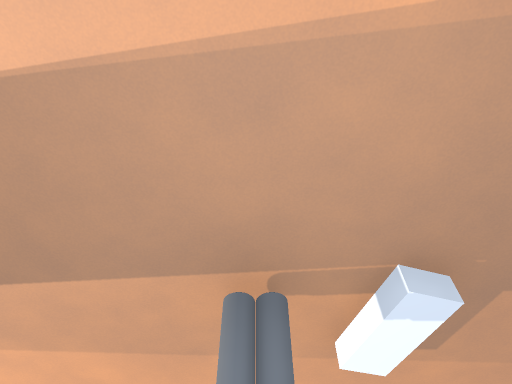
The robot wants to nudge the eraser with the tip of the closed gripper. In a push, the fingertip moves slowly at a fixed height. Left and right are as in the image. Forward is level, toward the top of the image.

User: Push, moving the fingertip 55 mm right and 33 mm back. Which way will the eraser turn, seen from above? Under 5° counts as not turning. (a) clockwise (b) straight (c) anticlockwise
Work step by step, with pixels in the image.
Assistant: The push goes from (255, 303) to (383, 349).
In the image, it goes mostly right.
The center of mass is at (391, 325). Projected to the push's height, it's at (392, 329).
The push's line passes below the center of mass.
Pushing right, below the center of mass, turns it counterclockwise.
Answer: c

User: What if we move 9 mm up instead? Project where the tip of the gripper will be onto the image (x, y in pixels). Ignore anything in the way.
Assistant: (255, 324)

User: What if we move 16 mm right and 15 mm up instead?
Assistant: (301, 339)
